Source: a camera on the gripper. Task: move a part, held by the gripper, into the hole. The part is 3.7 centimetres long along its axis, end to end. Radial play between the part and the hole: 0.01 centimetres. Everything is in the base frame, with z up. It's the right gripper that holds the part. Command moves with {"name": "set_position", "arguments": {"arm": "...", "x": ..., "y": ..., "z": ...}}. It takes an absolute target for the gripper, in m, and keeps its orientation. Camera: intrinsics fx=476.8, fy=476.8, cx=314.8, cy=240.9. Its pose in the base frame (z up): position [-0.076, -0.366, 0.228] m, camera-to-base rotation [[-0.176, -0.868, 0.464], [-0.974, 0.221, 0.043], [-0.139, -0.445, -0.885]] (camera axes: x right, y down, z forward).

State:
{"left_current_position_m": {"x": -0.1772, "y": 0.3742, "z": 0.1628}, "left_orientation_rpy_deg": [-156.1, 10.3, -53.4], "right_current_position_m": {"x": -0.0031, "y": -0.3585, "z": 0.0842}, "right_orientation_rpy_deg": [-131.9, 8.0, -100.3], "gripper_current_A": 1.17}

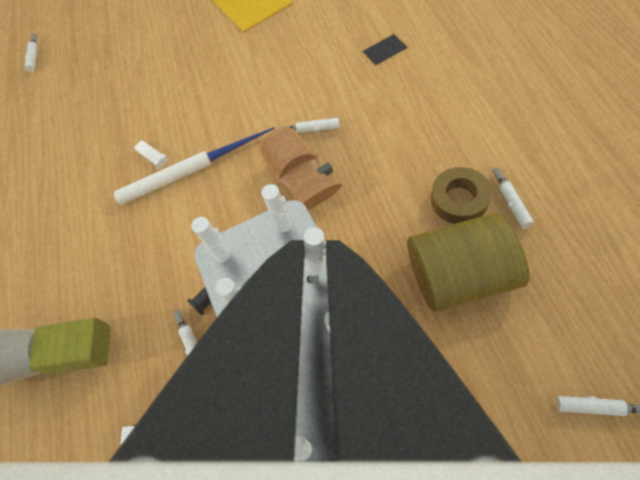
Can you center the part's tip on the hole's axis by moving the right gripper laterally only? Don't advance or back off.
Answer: {"name": "set_position", "arguments": {"arm": "right", "x": -0.0026, "y": -0.3573, "z": 0.0842}}
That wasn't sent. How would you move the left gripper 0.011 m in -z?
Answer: {"name": "set_position", "arguments": {"arm": "left", "x": -0.1772, "y": 0.3742, "z": 0.1518}}
